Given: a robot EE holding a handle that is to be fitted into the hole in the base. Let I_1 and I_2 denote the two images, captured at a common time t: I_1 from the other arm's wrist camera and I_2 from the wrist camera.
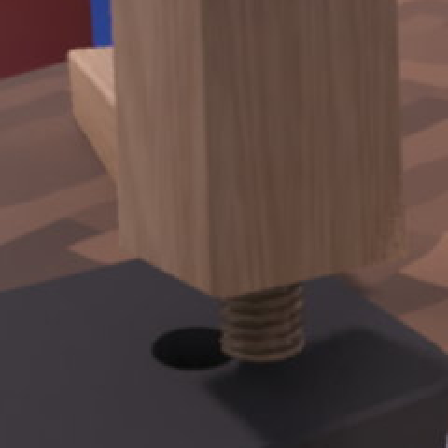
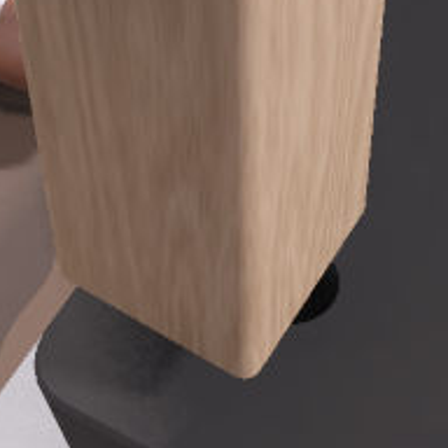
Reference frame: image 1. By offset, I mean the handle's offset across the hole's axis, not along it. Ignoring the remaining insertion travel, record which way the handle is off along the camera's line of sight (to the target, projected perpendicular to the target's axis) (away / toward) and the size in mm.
Toward, 3.9 mm
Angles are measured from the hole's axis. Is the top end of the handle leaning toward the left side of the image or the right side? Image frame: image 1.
Left side
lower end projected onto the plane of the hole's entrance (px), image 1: (263, 363)
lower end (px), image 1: (263, 347)
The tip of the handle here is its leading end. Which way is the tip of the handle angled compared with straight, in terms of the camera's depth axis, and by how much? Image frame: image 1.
Toward the camera, 9°
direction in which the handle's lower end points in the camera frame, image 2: [0.09, 0.38, 0.92]
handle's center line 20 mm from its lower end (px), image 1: (257, 179)
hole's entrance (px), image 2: (292, 283)
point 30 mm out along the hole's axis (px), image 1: (187, 106)
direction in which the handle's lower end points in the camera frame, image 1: [0.02, 0.93, 0.36]
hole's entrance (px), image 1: (195, 347)
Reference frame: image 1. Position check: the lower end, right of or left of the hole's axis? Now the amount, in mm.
8.0 mm right
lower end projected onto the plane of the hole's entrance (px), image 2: (214, 290)
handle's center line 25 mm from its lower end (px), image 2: (209, 175)
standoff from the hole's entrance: 2.2 mm
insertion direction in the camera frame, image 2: [0.19, 0.48, 0.86]
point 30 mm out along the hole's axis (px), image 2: (273, 123)
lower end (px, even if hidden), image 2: (212, 280)
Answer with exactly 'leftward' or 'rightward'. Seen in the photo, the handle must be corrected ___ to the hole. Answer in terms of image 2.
rightward
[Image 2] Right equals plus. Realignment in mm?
8.9 mm
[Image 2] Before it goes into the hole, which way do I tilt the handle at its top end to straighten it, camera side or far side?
Far side
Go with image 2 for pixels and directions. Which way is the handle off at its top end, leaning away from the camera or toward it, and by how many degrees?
Toward the camera, 7°
